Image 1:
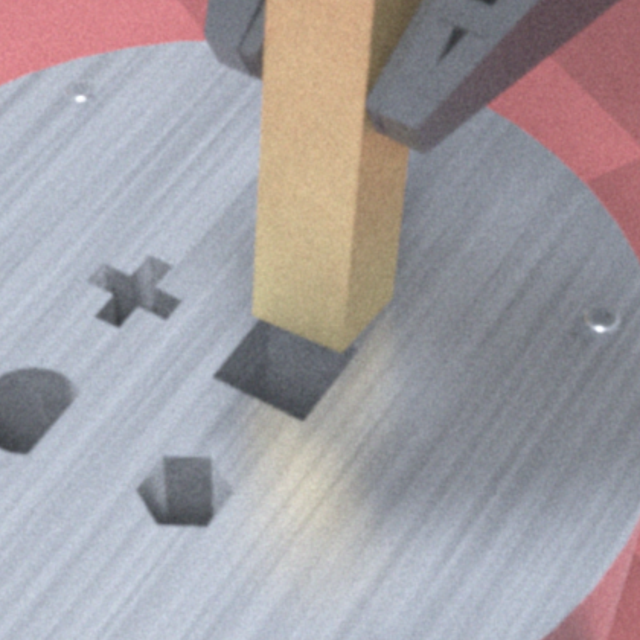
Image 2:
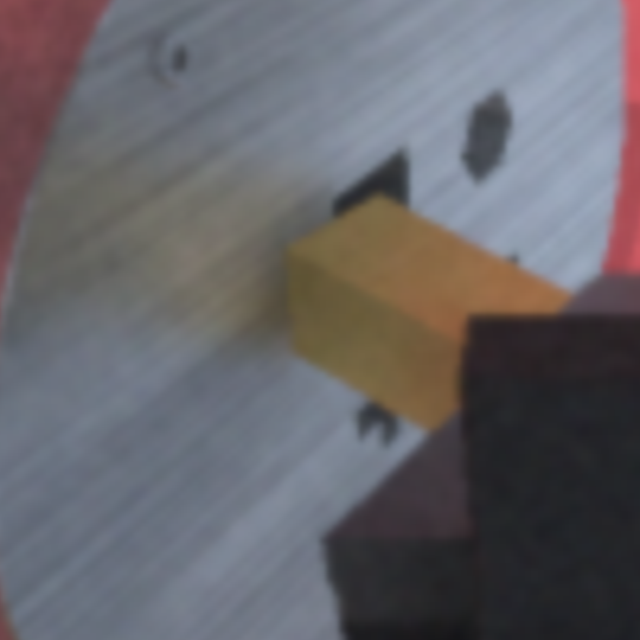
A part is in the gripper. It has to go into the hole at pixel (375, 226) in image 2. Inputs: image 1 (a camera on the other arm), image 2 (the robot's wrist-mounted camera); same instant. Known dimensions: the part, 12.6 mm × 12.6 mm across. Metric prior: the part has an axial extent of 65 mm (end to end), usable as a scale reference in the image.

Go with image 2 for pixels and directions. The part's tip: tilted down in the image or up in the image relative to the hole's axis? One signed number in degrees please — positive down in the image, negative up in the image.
-8

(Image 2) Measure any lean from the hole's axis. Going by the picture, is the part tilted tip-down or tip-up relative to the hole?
tip-up

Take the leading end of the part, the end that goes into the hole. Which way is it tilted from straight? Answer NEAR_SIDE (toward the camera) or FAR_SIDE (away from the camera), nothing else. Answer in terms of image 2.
FAR_SIDE

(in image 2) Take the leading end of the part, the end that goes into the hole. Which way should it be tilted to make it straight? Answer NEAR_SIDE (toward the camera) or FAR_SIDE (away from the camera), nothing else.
NEAR_SIDE

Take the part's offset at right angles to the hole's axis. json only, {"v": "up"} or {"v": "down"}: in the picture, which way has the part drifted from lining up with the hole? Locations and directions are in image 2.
{"v": "down"}

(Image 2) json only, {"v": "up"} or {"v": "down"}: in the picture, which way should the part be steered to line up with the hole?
{"v": "up"}

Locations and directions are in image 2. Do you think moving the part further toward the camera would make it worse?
Yes

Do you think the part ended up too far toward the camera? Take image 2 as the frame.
Yes
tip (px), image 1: (322, 306)
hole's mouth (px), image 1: (285, 363)
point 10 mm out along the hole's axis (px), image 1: (286, 309)
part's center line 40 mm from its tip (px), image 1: (345, 19)
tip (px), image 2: (335, 274)
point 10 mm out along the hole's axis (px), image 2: (458, 252)
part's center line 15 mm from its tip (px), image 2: (450, 336)
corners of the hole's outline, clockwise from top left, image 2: (332, 199), (406, 143), (413, 250), (343, 309)
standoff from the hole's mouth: 2 mm
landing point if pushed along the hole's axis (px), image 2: (322, 269)
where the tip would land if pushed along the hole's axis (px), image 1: (322, 314)

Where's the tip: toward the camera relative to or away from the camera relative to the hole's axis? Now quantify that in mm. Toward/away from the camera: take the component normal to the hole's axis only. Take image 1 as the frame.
away, 8 mm
